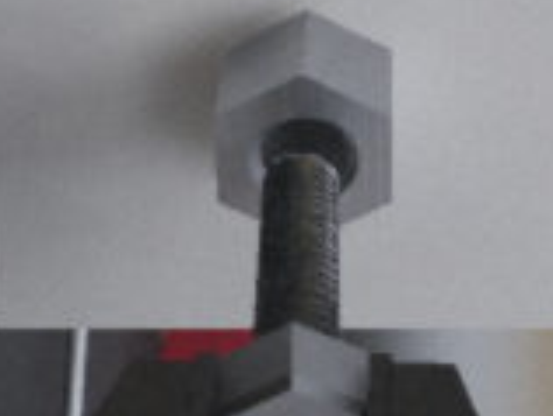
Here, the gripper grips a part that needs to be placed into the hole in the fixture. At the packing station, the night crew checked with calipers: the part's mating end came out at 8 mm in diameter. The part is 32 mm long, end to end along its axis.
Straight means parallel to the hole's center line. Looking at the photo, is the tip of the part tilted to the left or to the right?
To the left.
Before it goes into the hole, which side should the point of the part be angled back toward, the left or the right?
It should be angled back toward the right.
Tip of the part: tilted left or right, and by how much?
Left by 2°
